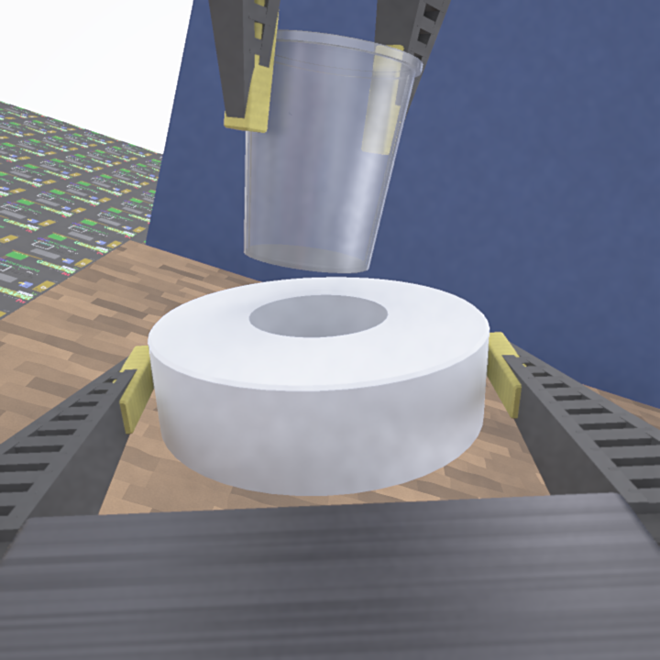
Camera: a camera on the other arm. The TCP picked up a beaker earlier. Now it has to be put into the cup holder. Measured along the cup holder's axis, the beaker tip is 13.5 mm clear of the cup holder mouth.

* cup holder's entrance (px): (318, 313)
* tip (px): (306, 258)
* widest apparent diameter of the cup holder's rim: 139 px
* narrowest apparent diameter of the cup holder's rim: 42 px
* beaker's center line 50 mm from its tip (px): (329, 76)
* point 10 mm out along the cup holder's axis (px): (317, 279)
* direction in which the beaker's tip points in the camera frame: [-0.14, 0.95, 0.28]
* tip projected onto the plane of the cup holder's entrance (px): (308, 302)

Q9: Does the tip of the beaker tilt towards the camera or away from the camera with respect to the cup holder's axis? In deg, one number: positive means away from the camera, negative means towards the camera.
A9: -3

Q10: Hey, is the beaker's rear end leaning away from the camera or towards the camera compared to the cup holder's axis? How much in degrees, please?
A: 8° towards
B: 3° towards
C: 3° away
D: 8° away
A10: C

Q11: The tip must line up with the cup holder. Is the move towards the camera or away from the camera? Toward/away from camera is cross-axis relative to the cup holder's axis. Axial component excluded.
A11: towards

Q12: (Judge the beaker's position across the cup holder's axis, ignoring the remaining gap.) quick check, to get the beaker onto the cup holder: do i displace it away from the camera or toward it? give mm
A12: toward the camera, 11 mm
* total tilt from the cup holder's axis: 10°
